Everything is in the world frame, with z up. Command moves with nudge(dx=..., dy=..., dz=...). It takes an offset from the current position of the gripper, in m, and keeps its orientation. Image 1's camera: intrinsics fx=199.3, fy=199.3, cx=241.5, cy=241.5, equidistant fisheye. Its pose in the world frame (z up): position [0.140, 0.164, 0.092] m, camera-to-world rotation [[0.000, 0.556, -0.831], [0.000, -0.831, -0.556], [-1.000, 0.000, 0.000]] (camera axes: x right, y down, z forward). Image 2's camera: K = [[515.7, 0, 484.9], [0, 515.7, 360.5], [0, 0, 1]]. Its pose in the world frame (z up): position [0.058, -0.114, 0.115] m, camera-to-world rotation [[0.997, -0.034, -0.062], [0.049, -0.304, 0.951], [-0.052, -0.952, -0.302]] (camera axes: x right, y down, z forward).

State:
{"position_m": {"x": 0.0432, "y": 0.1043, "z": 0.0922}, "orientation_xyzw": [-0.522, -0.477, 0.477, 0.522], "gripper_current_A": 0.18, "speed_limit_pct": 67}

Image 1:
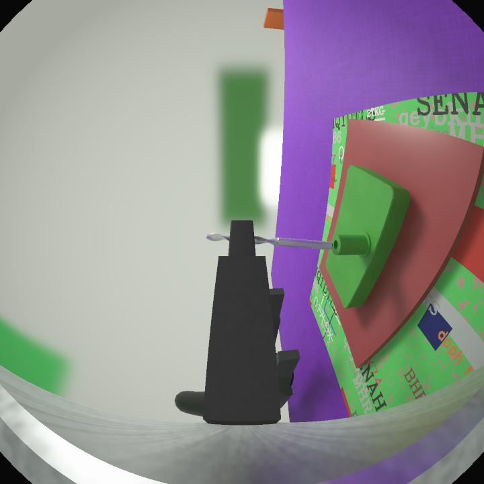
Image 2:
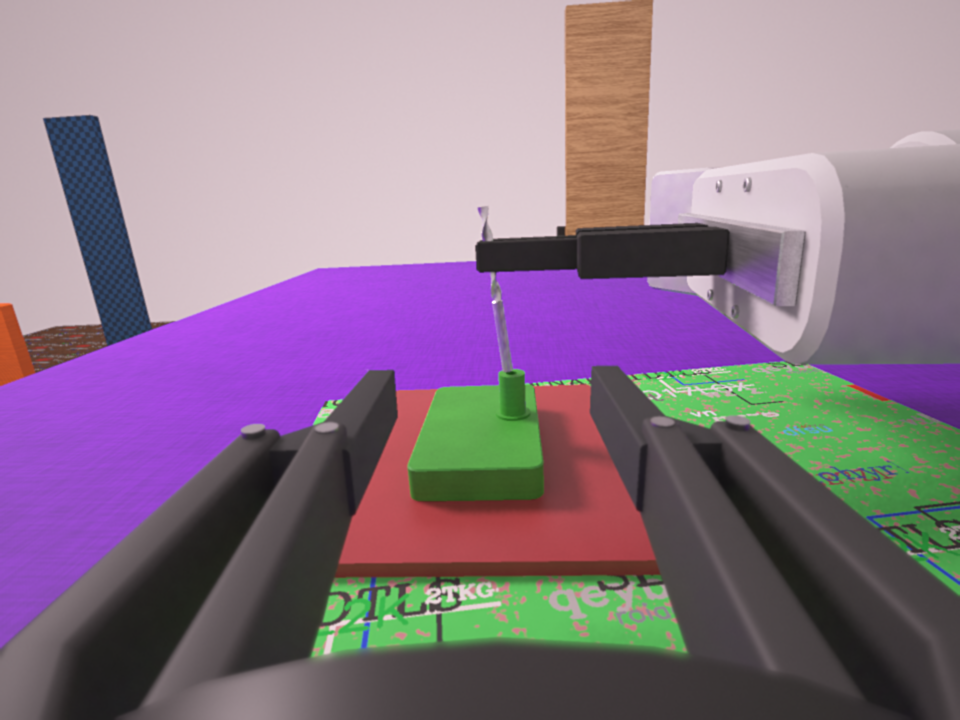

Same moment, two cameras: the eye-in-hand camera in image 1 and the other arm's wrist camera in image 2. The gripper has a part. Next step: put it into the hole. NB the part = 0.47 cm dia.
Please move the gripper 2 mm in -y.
nudge(dx=0.0000, dy=-0.0020, dz=0.0000)
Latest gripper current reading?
0.18 A
